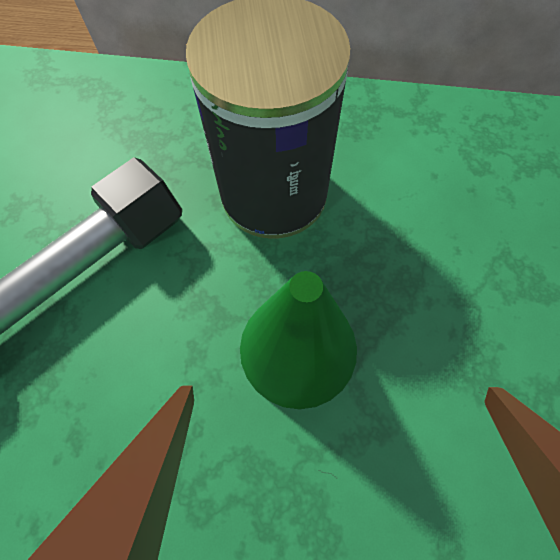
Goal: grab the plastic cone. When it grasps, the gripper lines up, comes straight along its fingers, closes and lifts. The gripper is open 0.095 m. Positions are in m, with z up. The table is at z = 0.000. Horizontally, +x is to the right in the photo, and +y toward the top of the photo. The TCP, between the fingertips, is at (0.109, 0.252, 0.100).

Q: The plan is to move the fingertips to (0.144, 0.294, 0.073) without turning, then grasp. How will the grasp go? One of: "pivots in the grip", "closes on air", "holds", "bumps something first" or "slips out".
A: bumps something first

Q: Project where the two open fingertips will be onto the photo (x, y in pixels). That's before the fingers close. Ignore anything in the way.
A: (296, 299) and (519, 300)

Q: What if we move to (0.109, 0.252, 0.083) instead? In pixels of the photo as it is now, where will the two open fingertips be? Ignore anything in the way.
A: (203, 399) and (464, 400)

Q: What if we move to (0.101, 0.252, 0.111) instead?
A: (159, 387) and (475, 389)

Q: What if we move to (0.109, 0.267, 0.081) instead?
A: (207, 359) and (455, 360)
